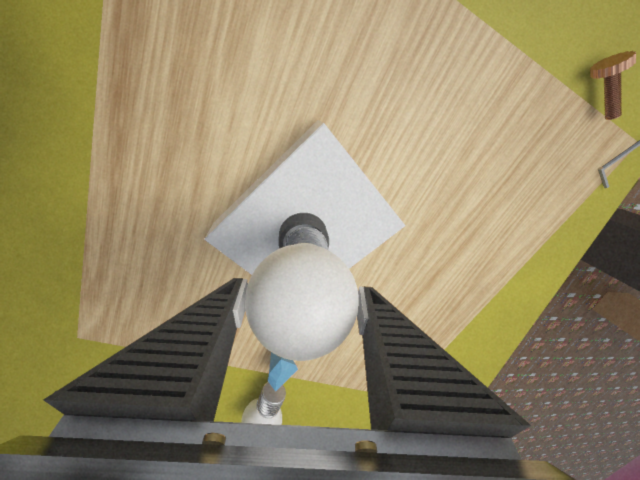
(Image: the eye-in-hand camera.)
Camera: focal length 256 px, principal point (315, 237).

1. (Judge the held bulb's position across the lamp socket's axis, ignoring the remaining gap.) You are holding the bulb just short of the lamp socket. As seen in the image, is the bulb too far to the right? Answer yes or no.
Yes
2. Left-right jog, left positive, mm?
1.3 mm
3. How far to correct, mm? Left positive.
1.3 mm
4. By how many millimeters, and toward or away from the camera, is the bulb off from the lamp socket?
4.1 mm toward the camera.
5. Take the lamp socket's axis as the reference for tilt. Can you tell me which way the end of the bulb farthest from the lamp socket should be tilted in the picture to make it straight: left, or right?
Right
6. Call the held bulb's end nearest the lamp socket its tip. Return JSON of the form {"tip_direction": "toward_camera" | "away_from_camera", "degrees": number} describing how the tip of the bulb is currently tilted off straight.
{"tip_direction": "away_from_camera", "degrees": 7}
